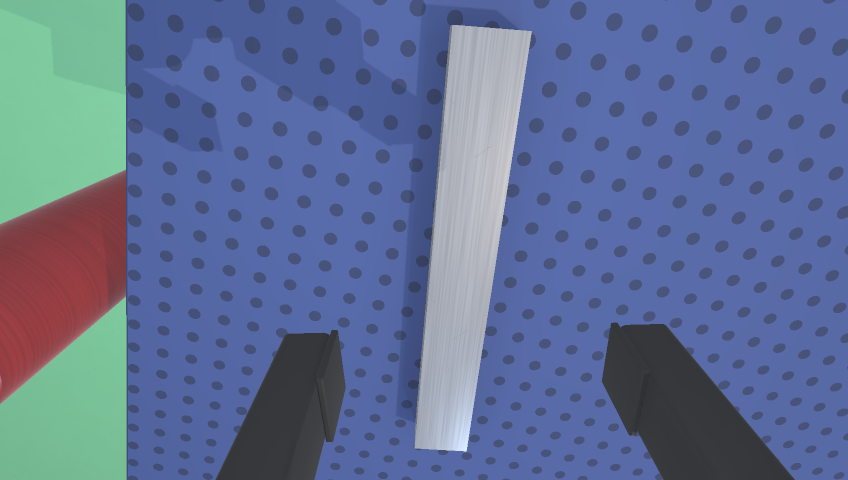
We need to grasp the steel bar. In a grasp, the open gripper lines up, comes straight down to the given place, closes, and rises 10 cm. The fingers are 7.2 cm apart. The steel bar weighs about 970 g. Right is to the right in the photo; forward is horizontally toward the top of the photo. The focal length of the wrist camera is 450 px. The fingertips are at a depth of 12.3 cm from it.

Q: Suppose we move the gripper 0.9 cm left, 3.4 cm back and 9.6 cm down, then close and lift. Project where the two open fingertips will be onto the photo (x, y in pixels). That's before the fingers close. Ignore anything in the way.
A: (362, 290) and (506, 286)

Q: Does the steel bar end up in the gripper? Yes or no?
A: Yes
